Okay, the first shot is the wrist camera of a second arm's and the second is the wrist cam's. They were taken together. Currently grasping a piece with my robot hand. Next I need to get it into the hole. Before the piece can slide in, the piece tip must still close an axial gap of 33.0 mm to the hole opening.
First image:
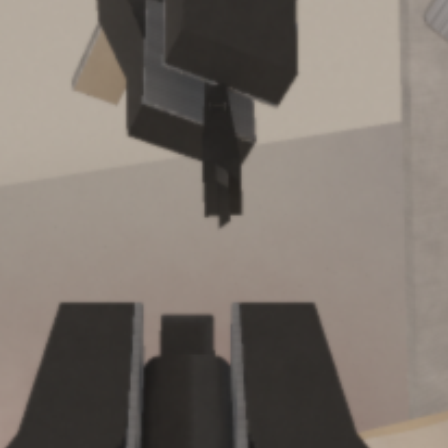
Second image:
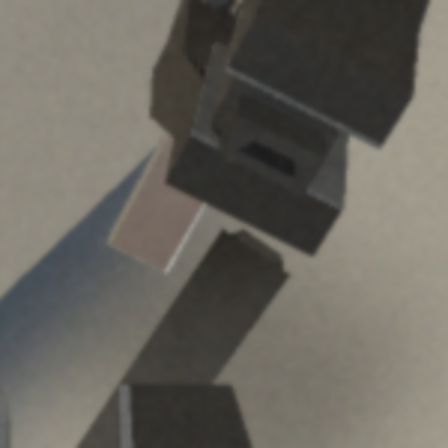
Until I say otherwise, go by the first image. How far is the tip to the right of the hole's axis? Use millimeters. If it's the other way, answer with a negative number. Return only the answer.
4.6

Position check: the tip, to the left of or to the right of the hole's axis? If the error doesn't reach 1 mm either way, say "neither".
right

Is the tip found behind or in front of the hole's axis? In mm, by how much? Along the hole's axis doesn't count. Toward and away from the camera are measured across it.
behind, 1.5 mm

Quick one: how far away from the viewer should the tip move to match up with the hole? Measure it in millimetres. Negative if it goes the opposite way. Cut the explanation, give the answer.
-1.5

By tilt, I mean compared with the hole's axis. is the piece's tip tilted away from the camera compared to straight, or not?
no

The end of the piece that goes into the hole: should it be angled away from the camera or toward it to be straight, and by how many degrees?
Away from the camera, 12°
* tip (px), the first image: (223, 205)
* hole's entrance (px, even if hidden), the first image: (187, 355)
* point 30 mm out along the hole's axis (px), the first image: (187, 208)
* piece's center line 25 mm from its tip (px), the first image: (219, 147)
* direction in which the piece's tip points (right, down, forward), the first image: [0.00, 0.42, -0.91]
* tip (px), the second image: (259, 247)
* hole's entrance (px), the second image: (270, 158)
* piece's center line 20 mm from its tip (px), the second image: (205, 325)
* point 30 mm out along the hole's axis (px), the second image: (251, 276)
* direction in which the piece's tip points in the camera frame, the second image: [0.33, -0.43, 0.84]
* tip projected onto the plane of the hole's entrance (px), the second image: (278, 120)
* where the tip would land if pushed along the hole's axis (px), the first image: (231, 365)

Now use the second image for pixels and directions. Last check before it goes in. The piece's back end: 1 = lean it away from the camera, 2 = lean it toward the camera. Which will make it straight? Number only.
1
